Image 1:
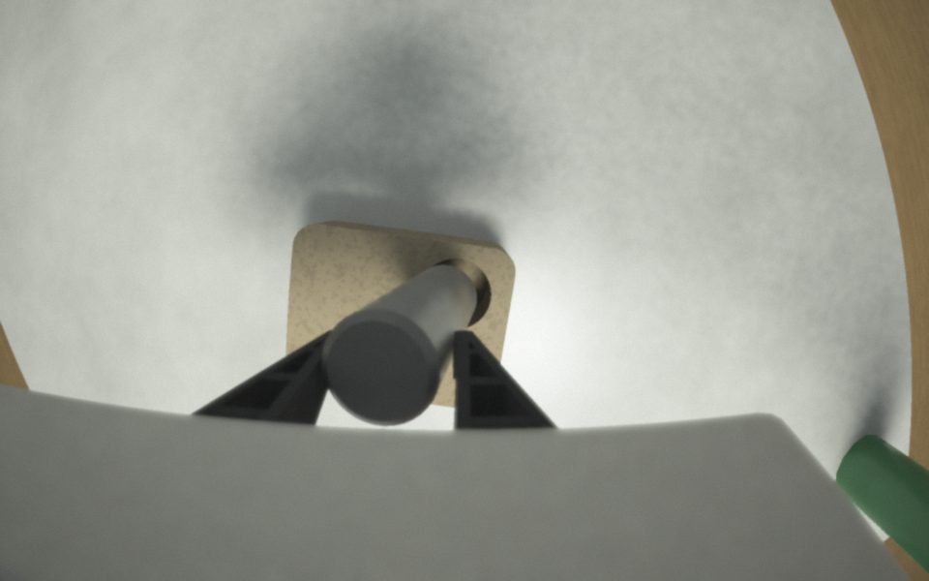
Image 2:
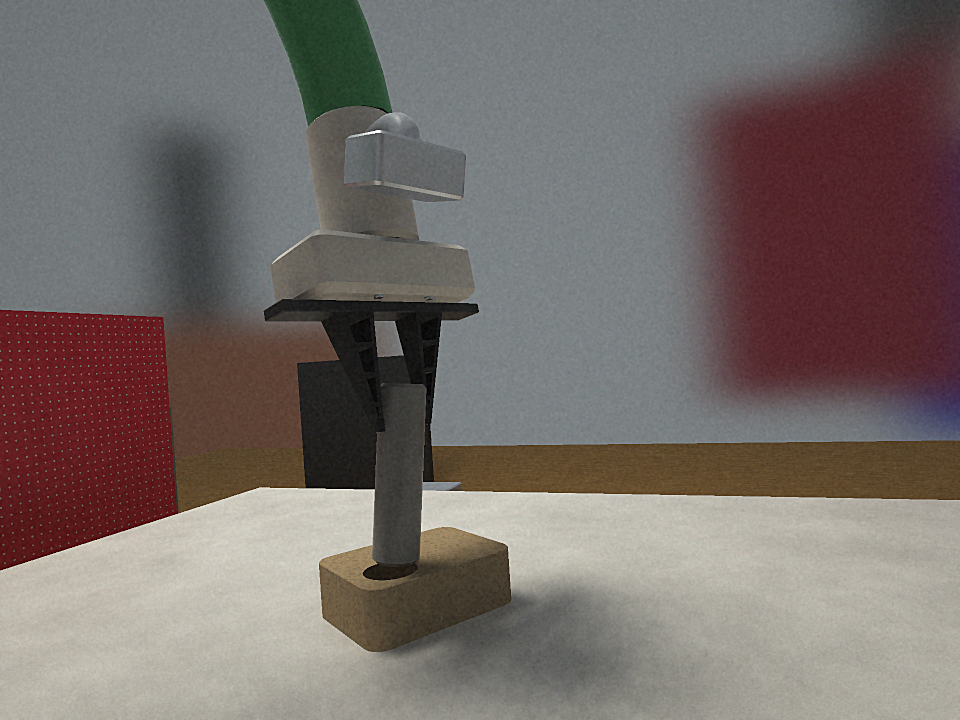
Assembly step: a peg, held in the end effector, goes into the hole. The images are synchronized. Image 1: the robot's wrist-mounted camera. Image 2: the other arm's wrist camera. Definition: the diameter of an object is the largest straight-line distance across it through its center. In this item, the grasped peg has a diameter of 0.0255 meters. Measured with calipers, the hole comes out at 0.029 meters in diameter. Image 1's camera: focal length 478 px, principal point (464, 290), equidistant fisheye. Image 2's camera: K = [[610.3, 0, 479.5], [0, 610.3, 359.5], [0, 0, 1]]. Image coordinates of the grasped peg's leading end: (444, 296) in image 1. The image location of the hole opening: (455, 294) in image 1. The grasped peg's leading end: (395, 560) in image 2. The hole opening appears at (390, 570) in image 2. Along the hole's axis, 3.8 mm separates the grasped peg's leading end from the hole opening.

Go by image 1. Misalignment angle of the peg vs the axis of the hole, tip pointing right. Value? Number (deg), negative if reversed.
6.0

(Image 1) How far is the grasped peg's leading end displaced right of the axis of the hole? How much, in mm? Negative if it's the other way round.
-4.0

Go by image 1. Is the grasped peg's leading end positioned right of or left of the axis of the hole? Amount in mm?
4.0 mm left
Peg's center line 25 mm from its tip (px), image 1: (434, 308)
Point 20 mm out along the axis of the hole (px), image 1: (454, 305)
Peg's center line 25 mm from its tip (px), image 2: (397, 513)
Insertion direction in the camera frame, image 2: [0.07, 1.00, 0.00]
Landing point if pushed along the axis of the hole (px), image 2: (396, 567)
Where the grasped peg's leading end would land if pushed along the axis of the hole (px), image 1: (445, 294)

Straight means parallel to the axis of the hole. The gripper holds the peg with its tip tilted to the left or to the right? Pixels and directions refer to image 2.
The tip is tilted to the left.

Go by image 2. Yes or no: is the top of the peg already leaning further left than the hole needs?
no

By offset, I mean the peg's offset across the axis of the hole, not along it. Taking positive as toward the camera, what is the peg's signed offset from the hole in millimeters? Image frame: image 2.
-2.4 mm

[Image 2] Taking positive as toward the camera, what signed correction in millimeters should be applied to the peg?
+2.4 mm
